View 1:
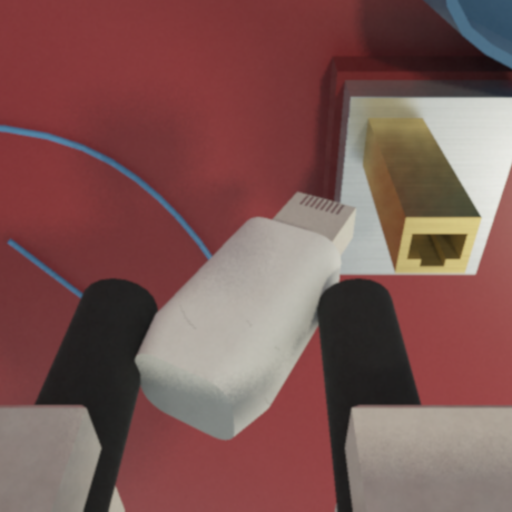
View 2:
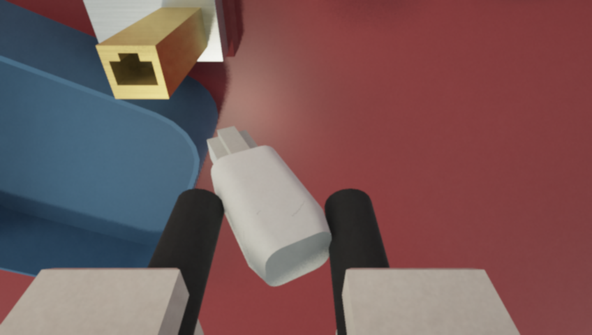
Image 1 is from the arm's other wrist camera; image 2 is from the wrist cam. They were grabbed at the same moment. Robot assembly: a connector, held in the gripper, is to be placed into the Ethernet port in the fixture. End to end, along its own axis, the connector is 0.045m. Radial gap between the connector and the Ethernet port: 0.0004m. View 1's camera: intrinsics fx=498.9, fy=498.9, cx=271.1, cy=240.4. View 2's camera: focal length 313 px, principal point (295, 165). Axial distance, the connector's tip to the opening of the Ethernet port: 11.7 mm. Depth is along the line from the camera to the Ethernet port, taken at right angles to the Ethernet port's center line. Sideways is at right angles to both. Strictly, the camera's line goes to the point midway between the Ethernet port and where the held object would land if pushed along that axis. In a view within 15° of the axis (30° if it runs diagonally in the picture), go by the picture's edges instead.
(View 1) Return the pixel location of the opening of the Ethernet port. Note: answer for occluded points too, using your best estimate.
(436, 246)
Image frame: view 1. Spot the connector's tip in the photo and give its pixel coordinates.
(325, 213)
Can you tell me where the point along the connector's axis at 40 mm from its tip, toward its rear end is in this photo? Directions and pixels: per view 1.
(208, 365)
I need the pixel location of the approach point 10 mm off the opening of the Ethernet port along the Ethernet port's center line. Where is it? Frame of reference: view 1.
(449, 275)
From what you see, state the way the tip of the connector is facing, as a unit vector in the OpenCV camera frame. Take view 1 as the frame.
[0.46, -0.53, 0.71]
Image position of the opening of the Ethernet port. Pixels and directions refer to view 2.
(134, 73)
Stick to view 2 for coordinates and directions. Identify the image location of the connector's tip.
(227, 143)
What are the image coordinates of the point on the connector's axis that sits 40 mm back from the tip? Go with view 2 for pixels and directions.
(287, 239)
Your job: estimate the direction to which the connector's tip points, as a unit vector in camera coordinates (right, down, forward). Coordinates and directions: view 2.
[-0.46, -0.54, 0.71]
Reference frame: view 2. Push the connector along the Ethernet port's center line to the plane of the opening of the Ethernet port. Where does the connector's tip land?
(234, 123)
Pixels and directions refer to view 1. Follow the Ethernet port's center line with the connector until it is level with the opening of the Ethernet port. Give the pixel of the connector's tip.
(320, 182)
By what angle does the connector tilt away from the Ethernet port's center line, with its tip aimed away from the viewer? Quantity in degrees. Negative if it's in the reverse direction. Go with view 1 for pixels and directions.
11
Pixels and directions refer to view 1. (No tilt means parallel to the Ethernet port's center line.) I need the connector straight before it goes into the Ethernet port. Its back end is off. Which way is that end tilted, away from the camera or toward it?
Toward the camera.
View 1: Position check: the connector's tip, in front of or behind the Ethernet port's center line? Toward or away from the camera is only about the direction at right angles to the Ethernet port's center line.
in front
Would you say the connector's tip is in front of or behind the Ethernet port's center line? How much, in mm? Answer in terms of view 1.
in front, 26 mm
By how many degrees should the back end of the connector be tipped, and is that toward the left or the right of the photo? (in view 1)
25°, toward the right.
